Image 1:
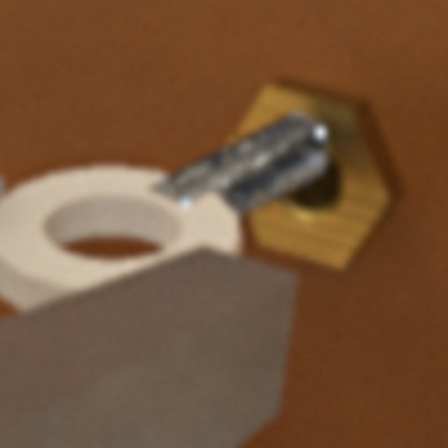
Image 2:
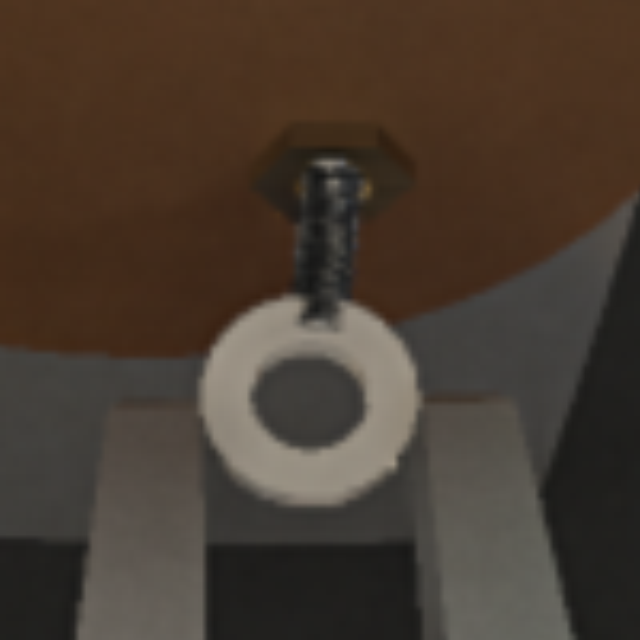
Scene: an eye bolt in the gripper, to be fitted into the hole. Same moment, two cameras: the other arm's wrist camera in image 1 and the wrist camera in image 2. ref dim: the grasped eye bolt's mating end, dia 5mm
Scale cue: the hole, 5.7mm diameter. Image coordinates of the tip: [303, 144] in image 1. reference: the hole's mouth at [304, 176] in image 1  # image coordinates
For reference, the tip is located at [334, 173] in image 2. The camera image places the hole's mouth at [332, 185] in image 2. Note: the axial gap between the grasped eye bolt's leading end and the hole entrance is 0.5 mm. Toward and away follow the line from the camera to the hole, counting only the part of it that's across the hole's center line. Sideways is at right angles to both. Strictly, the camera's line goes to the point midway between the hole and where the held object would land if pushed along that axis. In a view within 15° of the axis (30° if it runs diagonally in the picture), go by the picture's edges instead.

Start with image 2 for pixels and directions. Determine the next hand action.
Swing the eye bolt's back end 6.4 degrees right and 4.1 degrees closer to the camera, pivoting on its tip. Shift the eye bolt 2.6 mm farther from the camera. Then slide it straight in.
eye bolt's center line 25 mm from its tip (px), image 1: [61, 275]
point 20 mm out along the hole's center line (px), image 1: [141, 269]
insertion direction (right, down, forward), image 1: [0.52, -0.19, 0.84]
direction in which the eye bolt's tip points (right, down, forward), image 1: [0.61, -0.24, 0.76]
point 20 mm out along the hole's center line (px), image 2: [336, 401]
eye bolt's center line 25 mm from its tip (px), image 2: [302, 460]
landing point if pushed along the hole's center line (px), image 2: [334, 169]
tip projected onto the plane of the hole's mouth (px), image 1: [307, 142]
